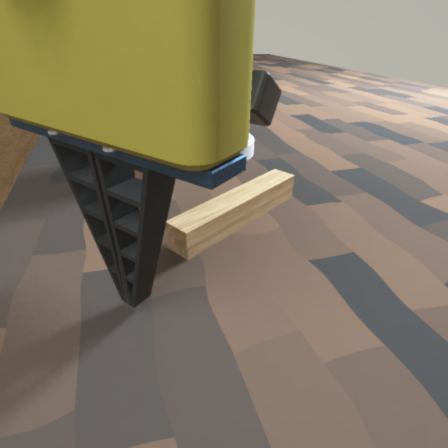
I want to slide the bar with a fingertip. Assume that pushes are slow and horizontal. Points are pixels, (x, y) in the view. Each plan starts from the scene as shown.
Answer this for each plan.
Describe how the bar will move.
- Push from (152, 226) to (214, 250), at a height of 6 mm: It slides, and turns counterclockwise by about 30° (seen from above).
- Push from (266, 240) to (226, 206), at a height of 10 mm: It slides, and turns clockwise by about 20° (seen from above).
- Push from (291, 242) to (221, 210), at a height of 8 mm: It slides, and turns clockwise by about 25° (seen from above).
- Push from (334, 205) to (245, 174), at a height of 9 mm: It slides, and turns counterclockwise by about 40° (seen from above).
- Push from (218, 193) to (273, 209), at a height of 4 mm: It slides, and turns clockwise by about 30° (seen from above).
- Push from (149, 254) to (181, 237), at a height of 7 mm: It slides along with almost no turn.
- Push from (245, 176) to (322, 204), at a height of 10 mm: It slides, and turns clockwise by about 45° (seen from above).
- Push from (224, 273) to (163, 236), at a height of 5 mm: It slides, and turns clockwise by about 25° (seen from above).
